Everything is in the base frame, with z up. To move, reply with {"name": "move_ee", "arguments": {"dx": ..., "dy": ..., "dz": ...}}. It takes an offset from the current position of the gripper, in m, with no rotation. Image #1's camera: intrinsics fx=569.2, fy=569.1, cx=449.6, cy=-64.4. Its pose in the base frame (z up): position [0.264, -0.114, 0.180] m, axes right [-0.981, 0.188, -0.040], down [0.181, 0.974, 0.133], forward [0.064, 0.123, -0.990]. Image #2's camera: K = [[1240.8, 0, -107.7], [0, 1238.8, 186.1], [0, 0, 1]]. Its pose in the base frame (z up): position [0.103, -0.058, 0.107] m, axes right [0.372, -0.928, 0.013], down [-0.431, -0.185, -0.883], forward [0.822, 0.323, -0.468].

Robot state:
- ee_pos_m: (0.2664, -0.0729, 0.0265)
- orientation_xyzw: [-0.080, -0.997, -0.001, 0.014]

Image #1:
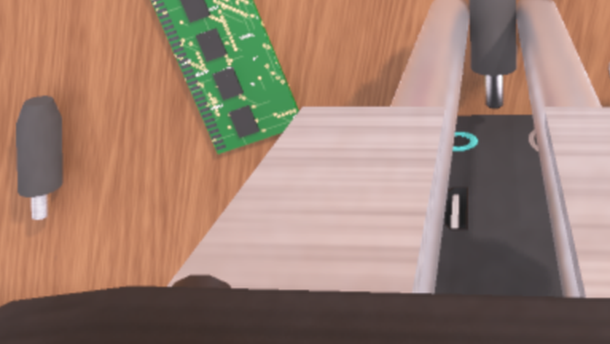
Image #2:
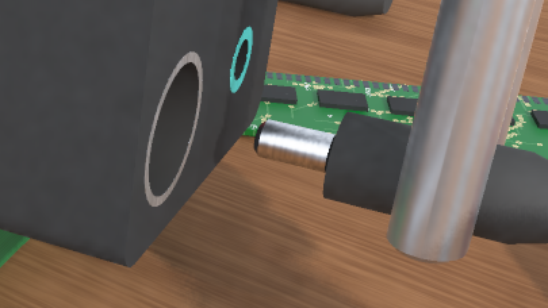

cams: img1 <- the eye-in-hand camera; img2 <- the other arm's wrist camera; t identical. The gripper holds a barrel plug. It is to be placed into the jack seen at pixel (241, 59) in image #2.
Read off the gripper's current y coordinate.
-0.0729
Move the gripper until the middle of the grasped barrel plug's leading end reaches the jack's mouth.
{"name": "move_ee", "arguments": {"dx": 0.0108, "dy": 0.0049, "dz": 0.0070}}
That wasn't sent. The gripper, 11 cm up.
{"name": "move_ee", "arguments": {"dx": 0.0000, "dy": 0.0000, "dz": 0.1100}}
